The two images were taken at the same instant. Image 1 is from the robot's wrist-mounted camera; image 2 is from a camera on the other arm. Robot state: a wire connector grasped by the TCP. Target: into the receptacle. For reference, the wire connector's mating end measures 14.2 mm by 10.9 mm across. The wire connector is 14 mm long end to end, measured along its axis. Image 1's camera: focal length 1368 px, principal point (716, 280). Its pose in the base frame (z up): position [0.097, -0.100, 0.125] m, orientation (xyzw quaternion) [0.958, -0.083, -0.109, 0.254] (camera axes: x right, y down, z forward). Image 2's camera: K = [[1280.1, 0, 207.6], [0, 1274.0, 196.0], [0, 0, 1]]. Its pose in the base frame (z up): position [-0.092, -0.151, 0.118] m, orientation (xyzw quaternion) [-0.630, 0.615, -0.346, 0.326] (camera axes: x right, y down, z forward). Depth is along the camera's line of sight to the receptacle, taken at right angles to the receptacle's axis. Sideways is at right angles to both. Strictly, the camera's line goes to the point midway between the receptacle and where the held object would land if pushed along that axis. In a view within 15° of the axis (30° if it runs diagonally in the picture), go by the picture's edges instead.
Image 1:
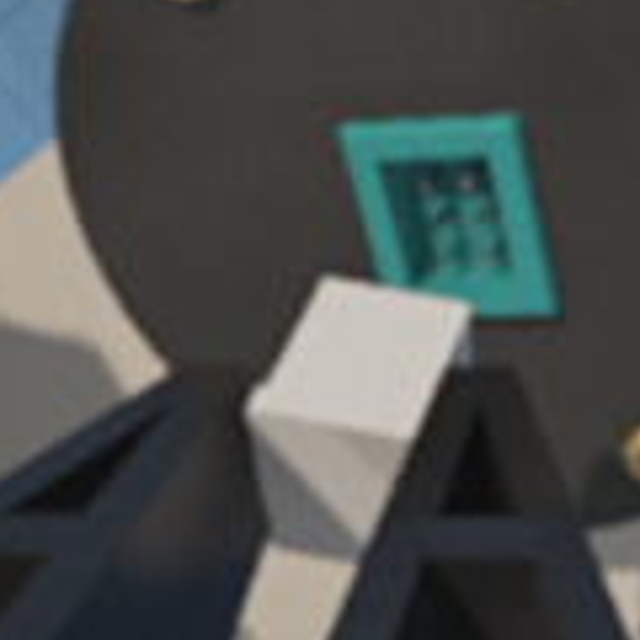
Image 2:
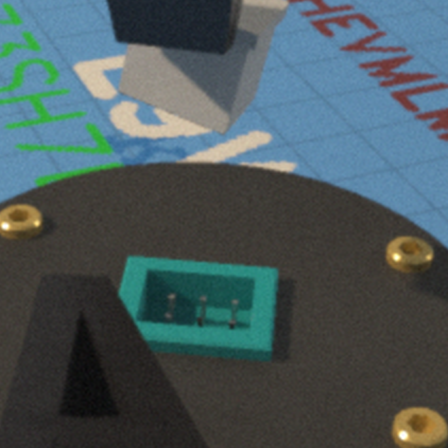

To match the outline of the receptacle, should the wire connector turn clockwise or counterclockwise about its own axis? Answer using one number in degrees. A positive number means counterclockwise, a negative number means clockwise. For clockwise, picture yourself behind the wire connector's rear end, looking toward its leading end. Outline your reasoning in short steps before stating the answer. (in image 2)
Across its leading end, its midline runs from (135, 76) to (239, 118)
Matched to the receptacle, that would run from (131, 82) to (242, 111)
So it's rolled about 16° clockwise
Answer: +16
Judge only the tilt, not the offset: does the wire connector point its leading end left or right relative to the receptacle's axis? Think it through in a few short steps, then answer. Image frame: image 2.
Leading end at (187, 97)
10 mm back along its center line: (205, 26)
If it were straight, that would be at (189, 23)
The difference has a component of 16.2 px right
At about 8.42 px/mm, that's 16.2 / 8.42 = 1.9 mm
Its rear end leans asin(1.9 / 10) = 11° that way, so its leading end points left
Answer: left
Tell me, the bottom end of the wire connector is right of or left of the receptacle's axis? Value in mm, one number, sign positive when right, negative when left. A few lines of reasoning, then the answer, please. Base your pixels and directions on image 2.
Leading end at (187, 97), receptacle at (196, 299)
Gap along the axis ≈ 26.5 mm
Pushed straight in, it lands at (182, 269)
Its miss has a component of 15.7 px left
Scale that way ≈ 7.56 px/mm
Offset = 15.7 / 7.56 = 2.1 mm
Answer: -2.1
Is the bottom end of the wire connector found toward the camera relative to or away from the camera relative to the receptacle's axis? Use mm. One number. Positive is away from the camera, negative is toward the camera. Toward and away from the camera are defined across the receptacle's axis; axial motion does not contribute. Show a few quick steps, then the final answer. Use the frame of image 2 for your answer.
Image 2: leading end at (187, 97), receptacle at (196, 299)
Image 1: leading end at (402, 355), receptacle at (448, 226)
Let g be the gap along the axis, d the offset away from image 2's camera, and s the offset to the right in image 2
s ≈ -2.1 mm
In image 2 it looks 24.8 mm out along the axis: 0.79 g + 0.61 d = 24.8
In image 1 it looks 10.2 mm out along the axis: 0.57 g - 0.61 d + 0.55 s = 10.2
Solving: g = 26.6 mm, d = 6.2 mm
Answer: +6.2
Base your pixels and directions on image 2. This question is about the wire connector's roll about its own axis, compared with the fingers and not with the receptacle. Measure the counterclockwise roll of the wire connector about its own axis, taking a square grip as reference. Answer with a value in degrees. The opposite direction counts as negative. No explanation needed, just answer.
-6
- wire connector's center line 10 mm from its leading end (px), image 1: (359, 452)
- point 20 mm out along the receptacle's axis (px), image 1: (368, 339)
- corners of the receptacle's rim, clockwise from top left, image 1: (374, 160), (488, 155), (519, 290), (411, 293)
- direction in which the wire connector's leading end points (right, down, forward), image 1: [0.14, -0.66, 0.74]
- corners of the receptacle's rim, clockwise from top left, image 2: (147, 268), (255, 278), (249, 331), (134, 321)
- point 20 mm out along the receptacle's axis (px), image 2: (201, 169)
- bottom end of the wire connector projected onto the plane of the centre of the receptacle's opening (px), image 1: (504, 199)
